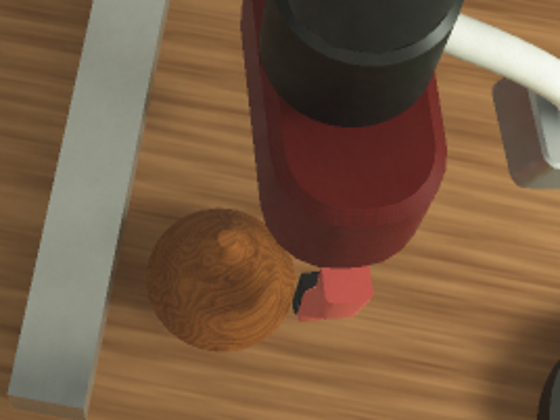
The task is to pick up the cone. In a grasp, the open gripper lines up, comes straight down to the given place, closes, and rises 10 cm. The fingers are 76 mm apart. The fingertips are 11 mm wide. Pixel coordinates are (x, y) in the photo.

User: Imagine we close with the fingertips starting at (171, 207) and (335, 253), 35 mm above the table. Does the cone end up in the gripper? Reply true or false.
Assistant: false
